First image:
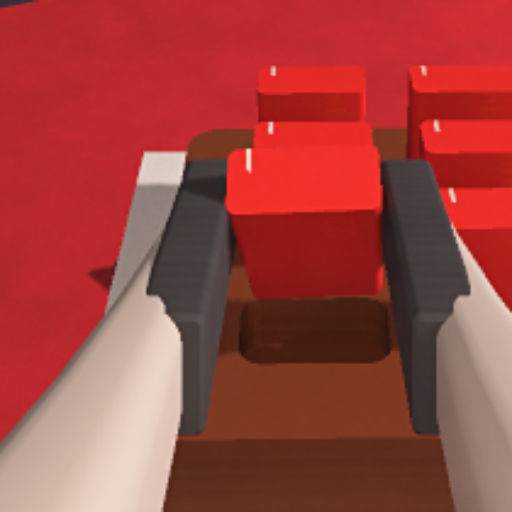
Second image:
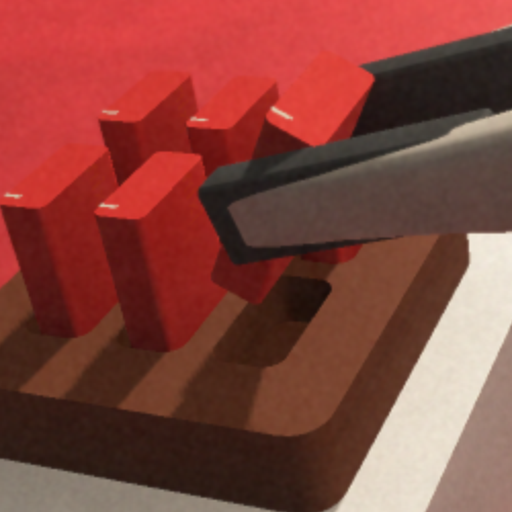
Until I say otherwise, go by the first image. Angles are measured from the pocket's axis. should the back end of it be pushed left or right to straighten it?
right
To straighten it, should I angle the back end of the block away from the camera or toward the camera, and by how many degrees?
Away from the camera, 28 degrees
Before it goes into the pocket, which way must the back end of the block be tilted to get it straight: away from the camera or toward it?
The back end must be tilted 28° away from the camera.
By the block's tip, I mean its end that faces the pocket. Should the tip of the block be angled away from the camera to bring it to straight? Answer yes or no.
no
